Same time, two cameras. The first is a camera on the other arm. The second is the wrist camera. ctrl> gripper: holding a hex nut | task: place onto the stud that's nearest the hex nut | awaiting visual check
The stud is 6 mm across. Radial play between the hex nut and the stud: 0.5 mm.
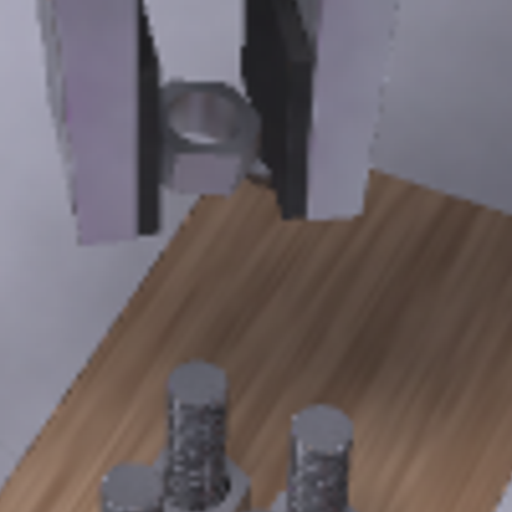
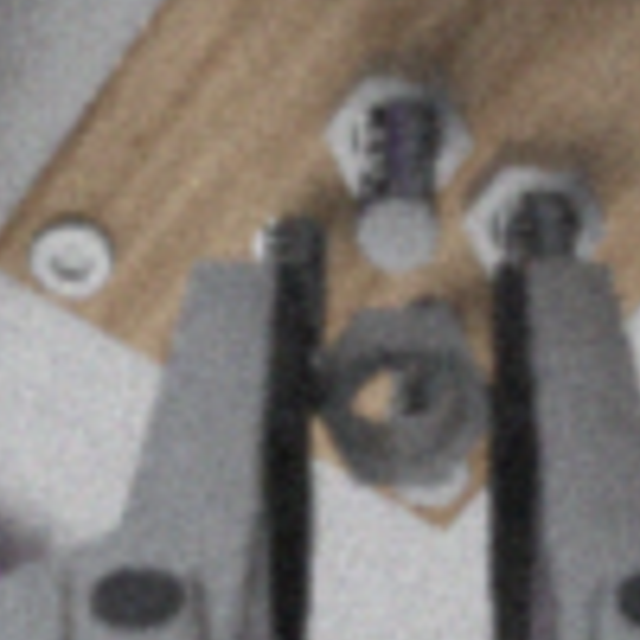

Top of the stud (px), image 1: (198, 382)
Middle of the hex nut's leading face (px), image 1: (195, 159)
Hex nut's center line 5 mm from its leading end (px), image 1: (204, 118)
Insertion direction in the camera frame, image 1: [0.04, 0.72, 0.69]
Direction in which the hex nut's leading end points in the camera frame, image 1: [-0.10, 0.72, 0.69]
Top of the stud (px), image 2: (397, 236)
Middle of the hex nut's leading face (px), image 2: (395, 373)
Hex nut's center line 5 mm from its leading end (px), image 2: (407, 417)
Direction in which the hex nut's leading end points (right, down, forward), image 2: [-0.14, -0.56, 0.81]
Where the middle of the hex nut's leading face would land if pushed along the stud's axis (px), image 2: (397, 183)
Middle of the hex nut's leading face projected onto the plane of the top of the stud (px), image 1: (189, 350)
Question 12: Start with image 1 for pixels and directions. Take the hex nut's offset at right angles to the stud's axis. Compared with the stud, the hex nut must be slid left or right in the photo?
Right
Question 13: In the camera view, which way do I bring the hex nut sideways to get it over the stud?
To the right
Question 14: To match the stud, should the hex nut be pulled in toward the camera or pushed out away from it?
Pulled in
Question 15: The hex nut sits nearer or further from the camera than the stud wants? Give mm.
Further, 4 mm.
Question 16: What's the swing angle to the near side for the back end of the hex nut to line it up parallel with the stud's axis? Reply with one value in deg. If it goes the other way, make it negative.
1
